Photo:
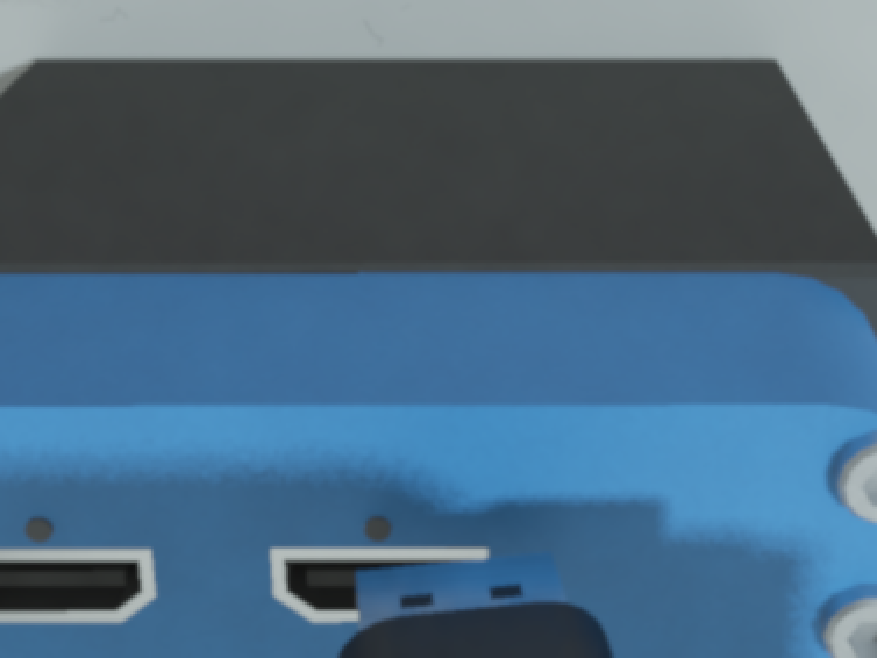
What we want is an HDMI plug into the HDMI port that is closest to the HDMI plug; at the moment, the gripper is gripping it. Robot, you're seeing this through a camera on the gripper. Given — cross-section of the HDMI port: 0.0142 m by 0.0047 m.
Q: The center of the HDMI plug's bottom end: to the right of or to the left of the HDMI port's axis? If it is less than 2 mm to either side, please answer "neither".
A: right
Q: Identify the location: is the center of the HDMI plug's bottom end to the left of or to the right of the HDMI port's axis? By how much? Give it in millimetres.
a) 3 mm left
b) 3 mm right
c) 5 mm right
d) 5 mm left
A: c
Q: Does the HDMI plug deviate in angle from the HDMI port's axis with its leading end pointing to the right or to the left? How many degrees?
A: left, 9°
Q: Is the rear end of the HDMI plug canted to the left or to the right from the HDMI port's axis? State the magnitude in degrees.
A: right, 9°
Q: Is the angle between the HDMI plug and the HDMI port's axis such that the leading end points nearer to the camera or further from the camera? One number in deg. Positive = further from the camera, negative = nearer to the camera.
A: 4
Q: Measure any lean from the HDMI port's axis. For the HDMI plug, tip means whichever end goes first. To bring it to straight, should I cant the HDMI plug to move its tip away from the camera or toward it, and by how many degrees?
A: Tip toward the camera, 4°
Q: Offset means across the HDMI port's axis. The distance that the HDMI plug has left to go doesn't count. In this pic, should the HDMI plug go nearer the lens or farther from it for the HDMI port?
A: Farther
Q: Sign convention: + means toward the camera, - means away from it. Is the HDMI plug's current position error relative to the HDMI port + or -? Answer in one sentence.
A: The error is +.
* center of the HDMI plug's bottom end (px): [454, 586]
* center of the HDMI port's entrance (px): [380, 584]
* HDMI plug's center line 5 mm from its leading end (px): [463, 631]
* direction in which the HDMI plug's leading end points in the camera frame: [-0.16, -0.28, 0.95]
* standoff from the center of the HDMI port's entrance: 4 mm
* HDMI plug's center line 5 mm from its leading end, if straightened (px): [452, 634]
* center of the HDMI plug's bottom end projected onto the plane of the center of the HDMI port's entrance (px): [456, 548]
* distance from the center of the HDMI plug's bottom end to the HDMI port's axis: 7 mm
